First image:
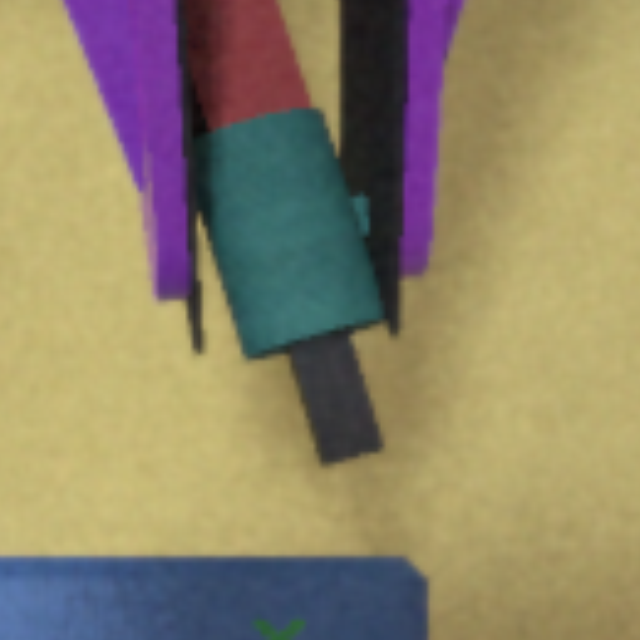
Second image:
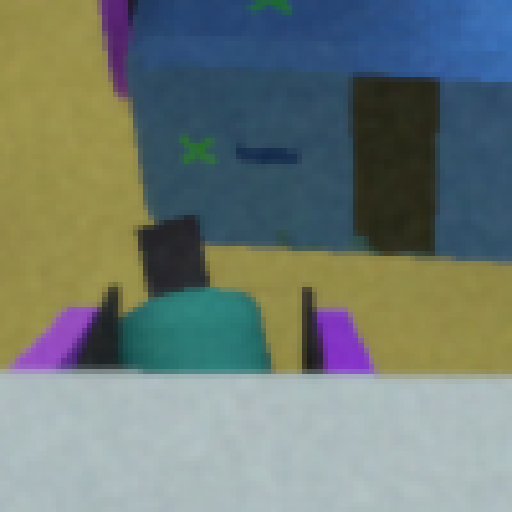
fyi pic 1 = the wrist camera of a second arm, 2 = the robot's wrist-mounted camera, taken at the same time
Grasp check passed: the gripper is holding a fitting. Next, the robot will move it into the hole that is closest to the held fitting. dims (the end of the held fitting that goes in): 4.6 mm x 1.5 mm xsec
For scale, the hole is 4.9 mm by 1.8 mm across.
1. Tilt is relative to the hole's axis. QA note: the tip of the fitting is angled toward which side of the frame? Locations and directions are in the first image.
Right
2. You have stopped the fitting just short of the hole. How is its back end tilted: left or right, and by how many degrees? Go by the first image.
Left, 16.3°
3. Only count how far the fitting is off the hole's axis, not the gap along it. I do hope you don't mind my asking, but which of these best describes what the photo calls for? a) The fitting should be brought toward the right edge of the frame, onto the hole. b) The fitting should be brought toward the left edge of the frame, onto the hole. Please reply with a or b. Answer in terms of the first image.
b
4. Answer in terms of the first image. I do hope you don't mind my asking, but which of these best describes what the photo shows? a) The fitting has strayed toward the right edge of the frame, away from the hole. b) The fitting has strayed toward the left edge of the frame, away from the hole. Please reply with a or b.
a
